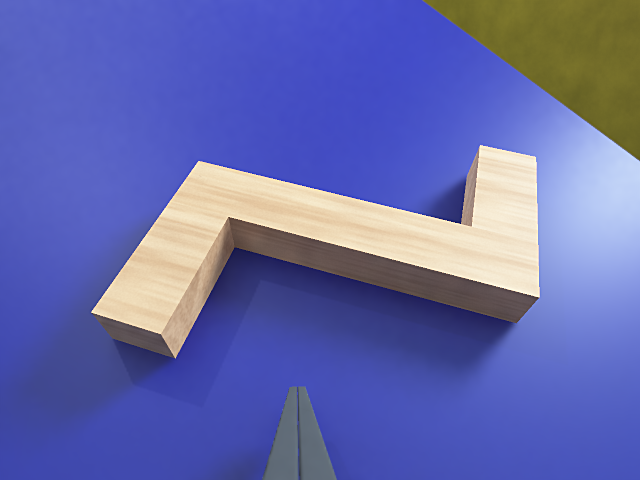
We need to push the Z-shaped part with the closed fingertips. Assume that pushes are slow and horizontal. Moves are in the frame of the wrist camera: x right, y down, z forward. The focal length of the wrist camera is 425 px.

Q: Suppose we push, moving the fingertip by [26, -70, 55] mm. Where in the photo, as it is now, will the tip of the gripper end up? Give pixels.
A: [356, 215]

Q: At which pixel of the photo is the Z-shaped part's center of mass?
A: [348, 237]

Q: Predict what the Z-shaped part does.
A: It slides along with almost no turn.
